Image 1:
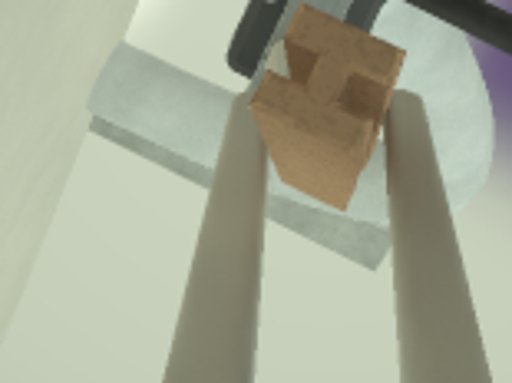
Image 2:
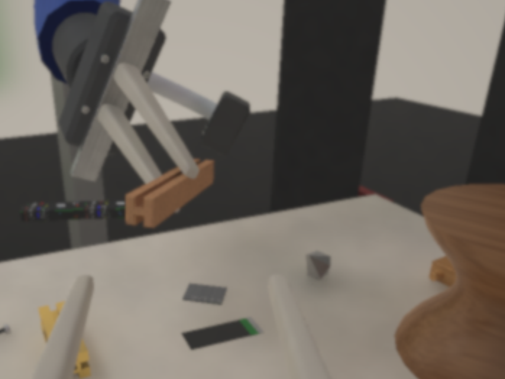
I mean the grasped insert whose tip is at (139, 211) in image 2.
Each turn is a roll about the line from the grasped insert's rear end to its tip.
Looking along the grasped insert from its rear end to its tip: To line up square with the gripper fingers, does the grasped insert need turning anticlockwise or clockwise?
Anticlockwise
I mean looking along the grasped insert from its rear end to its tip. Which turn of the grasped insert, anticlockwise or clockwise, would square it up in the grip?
Anticlockwise
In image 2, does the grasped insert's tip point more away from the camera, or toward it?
Toward
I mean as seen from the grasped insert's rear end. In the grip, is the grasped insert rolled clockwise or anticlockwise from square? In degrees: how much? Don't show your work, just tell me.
Clockwise, 26°
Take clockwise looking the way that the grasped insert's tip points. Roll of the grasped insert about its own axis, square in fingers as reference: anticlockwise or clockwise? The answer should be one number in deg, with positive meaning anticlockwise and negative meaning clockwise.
-26
